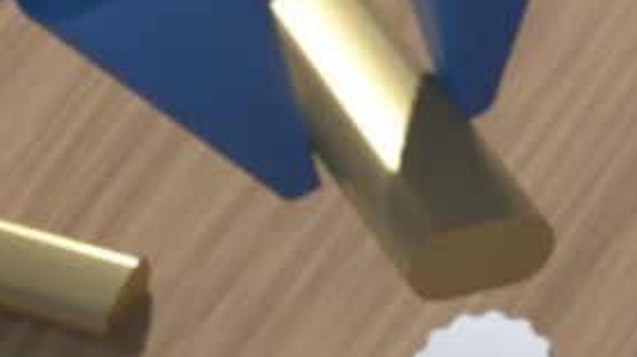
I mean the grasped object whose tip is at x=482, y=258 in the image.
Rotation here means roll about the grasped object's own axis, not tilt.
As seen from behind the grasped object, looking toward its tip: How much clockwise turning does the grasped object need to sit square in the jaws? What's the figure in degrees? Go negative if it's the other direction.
16
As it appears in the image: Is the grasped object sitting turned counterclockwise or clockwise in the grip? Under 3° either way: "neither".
Clockwise
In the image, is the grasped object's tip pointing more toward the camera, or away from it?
Toward
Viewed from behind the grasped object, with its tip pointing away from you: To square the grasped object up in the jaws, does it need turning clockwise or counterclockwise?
Clockwise
